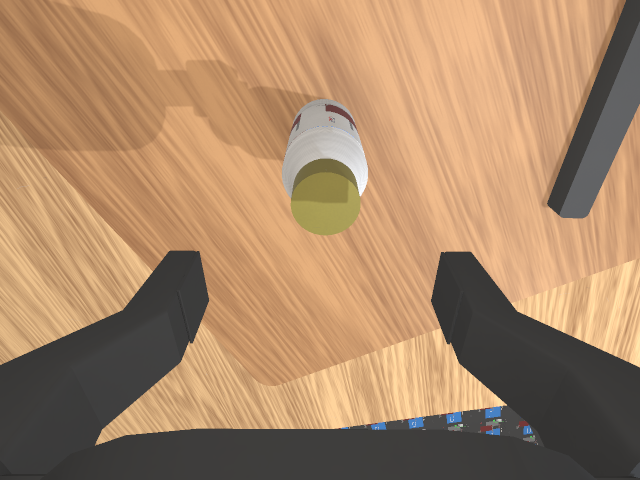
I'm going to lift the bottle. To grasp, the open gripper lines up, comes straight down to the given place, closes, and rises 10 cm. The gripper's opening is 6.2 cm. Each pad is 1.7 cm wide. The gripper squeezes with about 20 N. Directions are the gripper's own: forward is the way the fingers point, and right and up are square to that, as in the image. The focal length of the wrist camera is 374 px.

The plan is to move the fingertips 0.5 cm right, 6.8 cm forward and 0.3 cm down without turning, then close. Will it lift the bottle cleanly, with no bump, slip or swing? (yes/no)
yes

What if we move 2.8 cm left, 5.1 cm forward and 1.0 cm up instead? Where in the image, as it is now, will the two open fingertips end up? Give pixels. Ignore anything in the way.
[161, 170] and [328, 170]

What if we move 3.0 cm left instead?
[91, 276] and [322, 276]
